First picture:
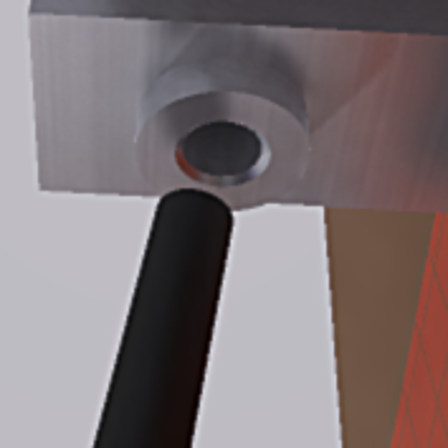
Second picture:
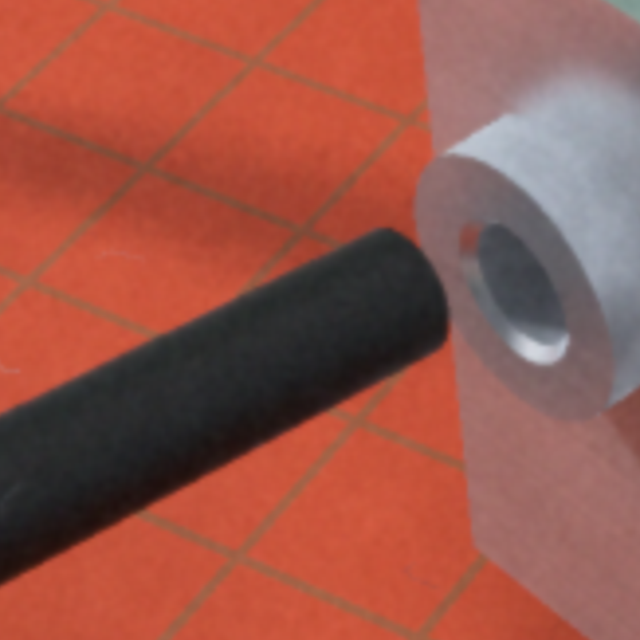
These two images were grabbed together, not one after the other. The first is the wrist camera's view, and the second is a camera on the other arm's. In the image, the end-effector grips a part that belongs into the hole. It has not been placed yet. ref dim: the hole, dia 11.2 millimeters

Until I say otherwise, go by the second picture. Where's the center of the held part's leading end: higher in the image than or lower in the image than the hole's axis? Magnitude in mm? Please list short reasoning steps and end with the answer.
Tip at (404, 292), hole at (512, 291)
Gap along the axis ≈ 8.7 mm
Pushed straight in, it lands at (484, 240)
Its miss has a component of 58.3 px toward the top of the picture
Scale that way ≈ 12.55 px/mm
Offset = 58.3 / 12.55 = 4.6 mm
Answer: higher, 4.6 mm

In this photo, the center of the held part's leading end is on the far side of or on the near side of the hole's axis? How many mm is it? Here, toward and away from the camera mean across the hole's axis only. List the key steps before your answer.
The second picture: tip at (404, 292), hole at (512, 291)
The first picture: tip at (194, 216), hole at (222, 154)
Let g be the gap along the axis, d the offset away from the second picture's camera, and s the offset downward in the second picture
s ≈ -4.6 mm
In the second picture it looks 7.4 mm out along the axis: 0.88 g + 0.47 d + 0.01 s = 7.4
In the first picture it looks -3.8 mm across the axis (right is positive): 0.7 d + 0.72 s = -3.8
Solving: g = 8.8 mm, d = -0.7 mm
Answer: near side, 0.7 mm

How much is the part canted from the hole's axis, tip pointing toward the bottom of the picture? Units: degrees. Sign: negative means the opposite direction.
4

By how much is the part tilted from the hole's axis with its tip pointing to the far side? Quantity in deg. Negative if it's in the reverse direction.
8

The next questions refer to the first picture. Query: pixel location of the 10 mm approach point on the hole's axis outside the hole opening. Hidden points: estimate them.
(222, 210)

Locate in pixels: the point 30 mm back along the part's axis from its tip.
(150, 410)

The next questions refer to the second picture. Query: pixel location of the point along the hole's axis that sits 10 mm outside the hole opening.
(420, 351)

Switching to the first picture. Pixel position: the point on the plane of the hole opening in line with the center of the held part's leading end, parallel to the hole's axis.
(195, 168)
